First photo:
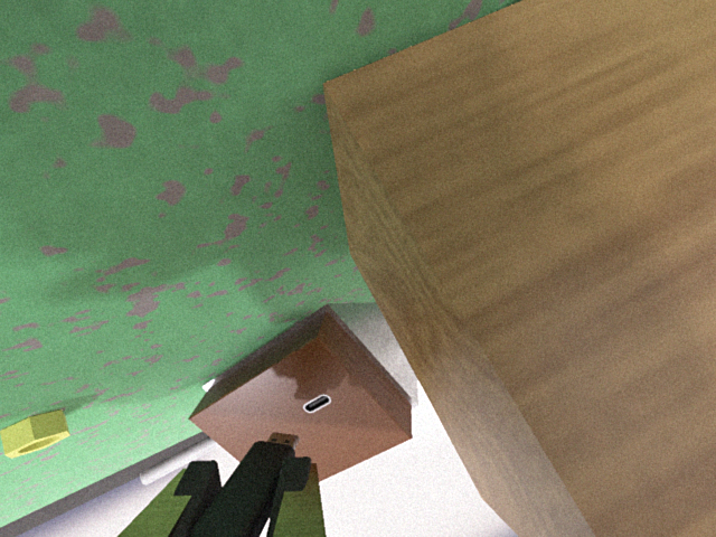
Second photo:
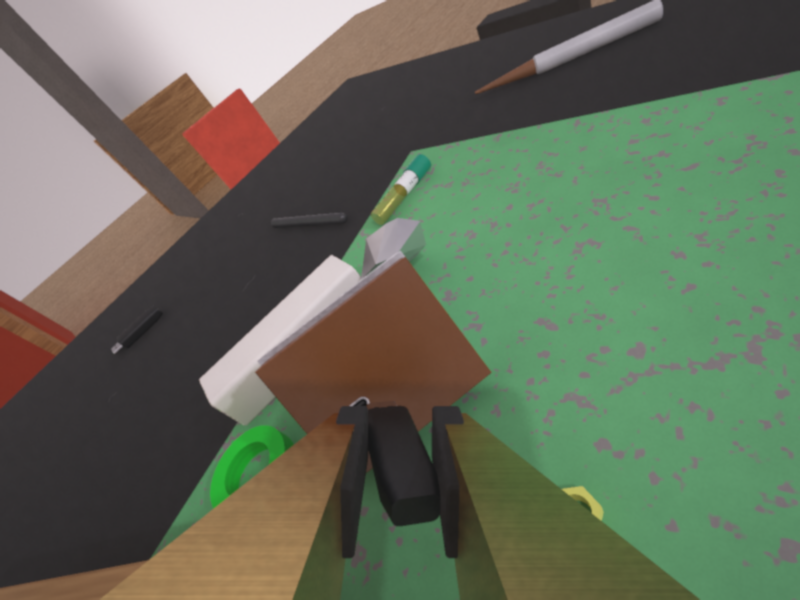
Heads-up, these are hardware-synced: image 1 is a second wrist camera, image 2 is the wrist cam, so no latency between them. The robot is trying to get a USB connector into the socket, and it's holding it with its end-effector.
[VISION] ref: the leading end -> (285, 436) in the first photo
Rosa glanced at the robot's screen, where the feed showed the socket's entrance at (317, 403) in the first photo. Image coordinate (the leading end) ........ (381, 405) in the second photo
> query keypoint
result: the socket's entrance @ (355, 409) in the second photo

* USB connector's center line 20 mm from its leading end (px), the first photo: (250, 495)
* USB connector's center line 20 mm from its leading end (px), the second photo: (396, 450)
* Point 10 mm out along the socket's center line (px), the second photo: (355, 422)
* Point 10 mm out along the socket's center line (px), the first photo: (309, 431)
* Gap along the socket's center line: 9.0 mm

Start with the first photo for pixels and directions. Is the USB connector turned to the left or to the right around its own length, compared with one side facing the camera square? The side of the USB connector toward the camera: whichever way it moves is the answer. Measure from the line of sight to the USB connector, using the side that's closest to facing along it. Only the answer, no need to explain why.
Left
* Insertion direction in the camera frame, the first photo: [0.09, -0.41, 0.91]

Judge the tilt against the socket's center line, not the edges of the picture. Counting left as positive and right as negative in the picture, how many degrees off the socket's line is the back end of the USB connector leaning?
9°

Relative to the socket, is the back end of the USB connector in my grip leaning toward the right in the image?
No
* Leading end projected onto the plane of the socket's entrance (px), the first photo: (294, 412)

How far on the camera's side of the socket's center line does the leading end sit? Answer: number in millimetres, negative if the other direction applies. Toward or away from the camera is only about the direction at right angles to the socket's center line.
-5.9

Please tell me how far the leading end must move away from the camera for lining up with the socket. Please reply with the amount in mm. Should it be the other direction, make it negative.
-5.9

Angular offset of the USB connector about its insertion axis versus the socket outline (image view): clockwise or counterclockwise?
clockwise

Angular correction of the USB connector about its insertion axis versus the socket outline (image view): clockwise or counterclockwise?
counterclockwise
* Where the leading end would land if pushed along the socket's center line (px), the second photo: (379, 395)

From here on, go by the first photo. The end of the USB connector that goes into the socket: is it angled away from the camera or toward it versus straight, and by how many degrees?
Away from the camera, 9°

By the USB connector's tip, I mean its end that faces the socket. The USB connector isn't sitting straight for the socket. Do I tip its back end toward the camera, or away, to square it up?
Away

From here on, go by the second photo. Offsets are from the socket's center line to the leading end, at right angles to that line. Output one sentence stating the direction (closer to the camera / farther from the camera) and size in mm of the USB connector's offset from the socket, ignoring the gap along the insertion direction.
The USB connector is 3.1 mm closer to the camera.

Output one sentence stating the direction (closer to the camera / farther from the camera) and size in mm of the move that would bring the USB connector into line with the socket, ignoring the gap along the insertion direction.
Move it 3.1 mm farther from the camera.

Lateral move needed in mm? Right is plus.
-7.5 mm
